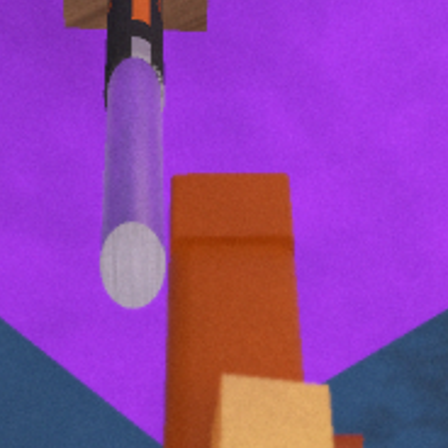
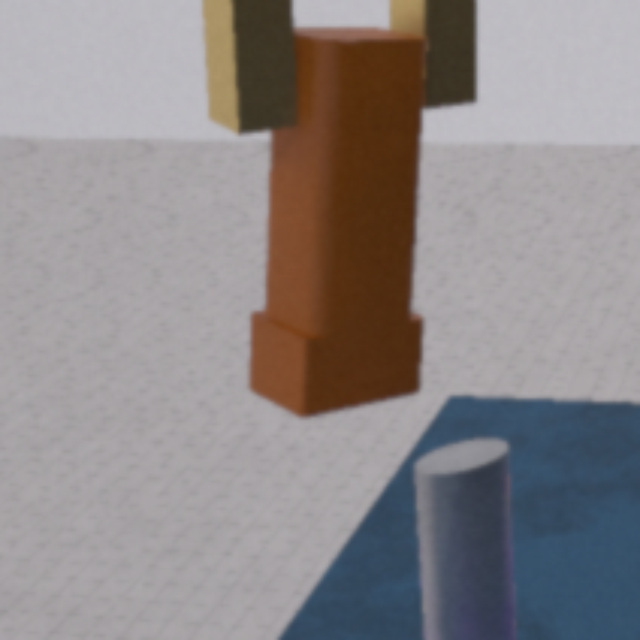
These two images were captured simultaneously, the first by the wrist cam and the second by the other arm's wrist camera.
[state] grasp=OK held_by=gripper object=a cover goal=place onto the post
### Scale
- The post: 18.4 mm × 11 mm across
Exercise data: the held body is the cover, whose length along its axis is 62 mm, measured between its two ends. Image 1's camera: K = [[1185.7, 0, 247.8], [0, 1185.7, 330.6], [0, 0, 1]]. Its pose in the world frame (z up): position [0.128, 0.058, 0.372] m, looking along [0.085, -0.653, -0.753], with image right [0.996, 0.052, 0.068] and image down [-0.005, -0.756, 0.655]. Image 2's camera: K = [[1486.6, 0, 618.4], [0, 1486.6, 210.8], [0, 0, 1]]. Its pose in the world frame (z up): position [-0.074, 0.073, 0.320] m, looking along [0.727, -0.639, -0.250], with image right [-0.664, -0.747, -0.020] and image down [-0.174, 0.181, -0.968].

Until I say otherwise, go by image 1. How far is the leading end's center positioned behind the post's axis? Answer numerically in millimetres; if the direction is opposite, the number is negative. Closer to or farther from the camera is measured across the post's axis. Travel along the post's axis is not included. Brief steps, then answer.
Image 1: leading end at (230, 235), post at (132, 266)
Image 2: leading end at (335, 391), post at (462, 456)
Let g be the gap along the axis, d the offset away from image 1's camera, and s the offset to the right in image 1
s ≈ 15.8 mm
In image 1 it looks -5.0 mm out along the axis: 0.61 g + 0.79 d - 0.05 s = -5.0
In image 2 it looks 12.5 mm out along the axis: 0.92 g + 0.24 d + 0.32 s = 12.5
Solving: g = 11.9 mm, d = -14.5 mm
Answer: -14.5
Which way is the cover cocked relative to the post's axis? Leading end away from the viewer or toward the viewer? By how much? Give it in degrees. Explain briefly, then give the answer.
Leading end at (230, 235)
20 mm back along its center line: (232, 330)
If it were straight, that would be at (238, 319)
The difference has a component of 11.1 px away from the viewer
At about 5.38 px/mm, that's 11.1 / 5.38 = 2.1 mm
Its tail end leans asin(2.1 / 20) = 6° that way, so its leading end points toward the viewer
Answer: toward, 6°
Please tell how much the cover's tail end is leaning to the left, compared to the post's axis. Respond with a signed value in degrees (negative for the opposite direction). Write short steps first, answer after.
Leading end at (230, 235)
20 mm back along its center line: (232, 330)
If it were straight, that would be at (238, 319)
The difference has a component of 5.7 px to the left
At about 7.09 px/mm, that's 5.7 / 7.09 = 0.8 mm
Its tail end leans asin(0.8 / 20) = 2° that way, so its leading end points to the right
Answer: 2
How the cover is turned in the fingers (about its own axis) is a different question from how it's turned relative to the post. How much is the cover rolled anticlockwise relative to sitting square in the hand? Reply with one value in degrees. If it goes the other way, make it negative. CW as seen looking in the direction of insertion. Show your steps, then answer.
Across its leading end, its midline runs from (173, 235) to (287, 234)
Square in the fingers, that would run from (173, 229) to (286, 240)
So it's rolled about 8° anticlockwise
Answer: 8
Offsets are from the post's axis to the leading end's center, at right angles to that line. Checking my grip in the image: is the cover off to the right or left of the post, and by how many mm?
Right, 15.8 mm
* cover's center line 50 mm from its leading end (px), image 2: (348, 107)
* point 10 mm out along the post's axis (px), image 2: (459, 402)
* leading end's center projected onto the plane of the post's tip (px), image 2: (340, 455)
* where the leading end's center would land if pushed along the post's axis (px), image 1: (226, 190)
